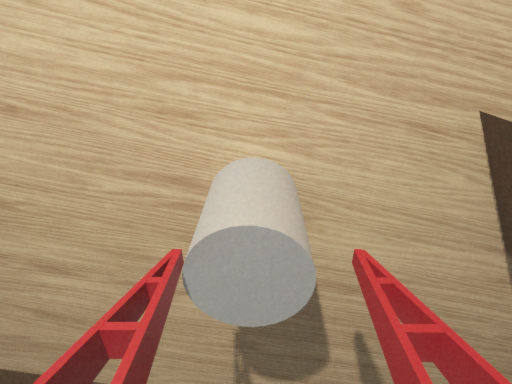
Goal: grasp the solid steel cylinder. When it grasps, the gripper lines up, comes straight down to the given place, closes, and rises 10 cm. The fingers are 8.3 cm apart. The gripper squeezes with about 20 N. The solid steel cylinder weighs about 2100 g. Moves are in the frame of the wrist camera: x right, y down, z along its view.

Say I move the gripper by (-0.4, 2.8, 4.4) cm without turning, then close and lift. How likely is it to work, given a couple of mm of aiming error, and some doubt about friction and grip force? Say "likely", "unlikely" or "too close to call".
unlikely
